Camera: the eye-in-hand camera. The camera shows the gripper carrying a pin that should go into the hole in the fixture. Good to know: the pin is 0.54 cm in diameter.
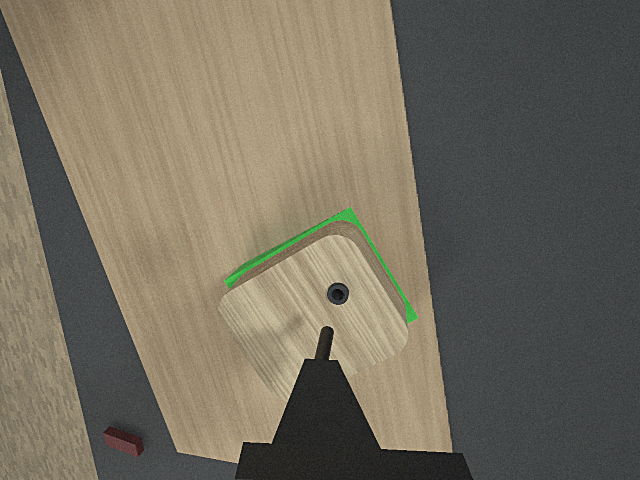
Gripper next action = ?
Tilt the pin's tail end 9 degrees toward the viewer, pivoting on its leading end. Shift the pin 1.9 mm toward the viewer. Then guide it straight in.
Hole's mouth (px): (337, 295)
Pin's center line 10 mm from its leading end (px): (324, 347)
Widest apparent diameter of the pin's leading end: 13 px
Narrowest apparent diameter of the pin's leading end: 11 px
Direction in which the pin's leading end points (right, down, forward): [0.14, -0.41, 0.90]
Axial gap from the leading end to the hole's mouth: 34.6 mm
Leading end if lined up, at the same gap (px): (329, 327)
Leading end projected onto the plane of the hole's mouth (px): (336, 298)
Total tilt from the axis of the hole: 9 degrees
